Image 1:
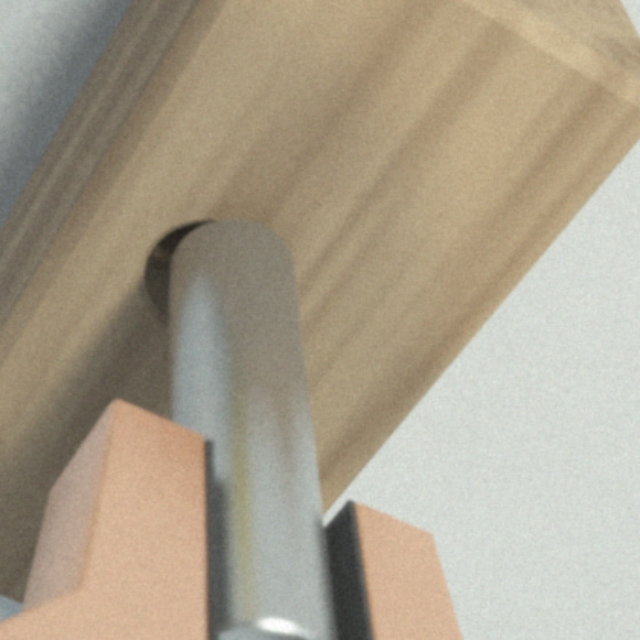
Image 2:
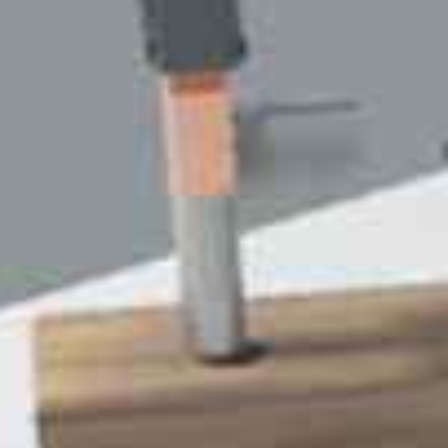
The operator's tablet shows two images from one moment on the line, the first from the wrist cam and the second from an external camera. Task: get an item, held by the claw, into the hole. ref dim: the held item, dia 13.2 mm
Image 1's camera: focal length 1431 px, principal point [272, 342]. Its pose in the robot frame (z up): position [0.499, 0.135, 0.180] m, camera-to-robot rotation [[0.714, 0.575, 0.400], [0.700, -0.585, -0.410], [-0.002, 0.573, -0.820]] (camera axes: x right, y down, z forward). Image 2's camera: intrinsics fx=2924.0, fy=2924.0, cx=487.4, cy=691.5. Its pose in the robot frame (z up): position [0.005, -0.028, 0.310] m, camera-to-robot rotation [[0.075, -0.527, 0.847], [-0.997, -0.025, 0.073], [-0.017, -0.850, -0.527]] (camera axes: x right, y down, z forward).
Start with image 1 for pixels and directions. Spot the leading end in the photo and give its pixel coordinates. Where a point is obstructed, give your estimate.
[232, 272]
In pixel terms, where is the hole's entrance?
[208, 281]
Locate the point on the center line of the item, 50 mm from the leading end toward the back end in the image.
[250, 631]
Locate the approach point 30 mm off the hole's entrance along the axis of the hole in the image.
[195, 459]
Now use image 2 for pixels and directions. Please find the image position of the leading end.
[215, 342]
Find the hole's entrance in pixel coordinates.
[233, 352]
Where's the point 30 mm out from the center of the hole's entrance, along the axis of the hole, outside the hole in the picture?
[224, 217]
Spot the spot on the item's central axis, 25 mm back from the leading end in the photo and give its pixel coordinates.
[206, 227]
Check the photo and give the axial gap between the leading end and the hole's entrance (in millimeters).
2.2 mm
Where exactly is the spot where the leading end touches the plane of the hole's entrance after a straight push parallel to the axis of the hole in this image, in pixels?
[216, 352]
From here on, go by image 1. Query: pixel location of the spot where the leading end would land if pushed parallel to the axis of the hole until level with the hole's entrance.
[232, 261]
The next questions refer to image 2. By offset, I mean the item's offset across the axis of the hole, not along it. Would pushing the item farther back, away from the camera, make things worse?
Yes
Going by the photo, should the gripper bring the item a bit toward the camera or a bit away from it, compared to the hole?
A bit toward the camera, 0.7 mm.
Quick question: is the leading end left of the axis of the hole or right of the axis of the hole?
Left
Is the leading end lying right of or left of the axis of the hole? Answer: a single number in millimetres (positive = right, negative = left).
-3.6
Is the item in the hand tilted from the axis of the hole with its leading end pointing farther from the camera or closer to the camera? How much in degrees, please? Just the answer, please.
Closer, 3°
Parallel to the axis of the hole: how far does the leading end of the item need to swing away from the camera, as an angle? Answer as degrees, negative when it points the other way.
3
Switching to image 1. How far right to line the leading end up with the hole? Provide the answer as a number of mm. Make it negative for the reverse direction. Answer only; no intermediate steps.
-2.4
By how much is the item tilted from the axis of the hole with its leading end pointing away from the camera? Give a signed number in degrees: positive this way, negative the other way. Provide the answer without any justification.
-1
